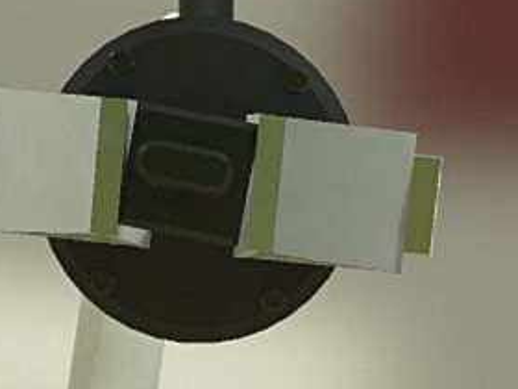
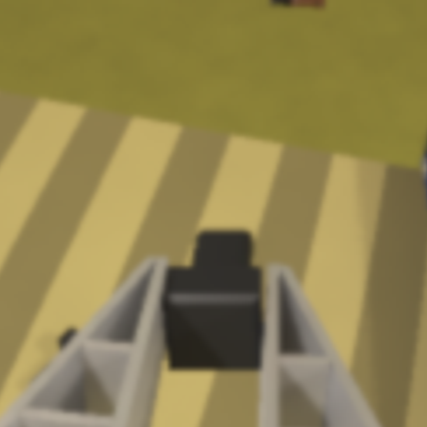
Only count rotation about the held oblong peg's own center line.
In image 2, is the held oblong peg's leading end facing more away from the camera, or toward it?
Away
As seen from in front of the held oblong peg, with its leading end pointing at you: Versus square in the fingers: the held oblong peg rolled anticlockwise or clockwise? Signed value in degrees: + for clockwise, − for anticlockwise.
5
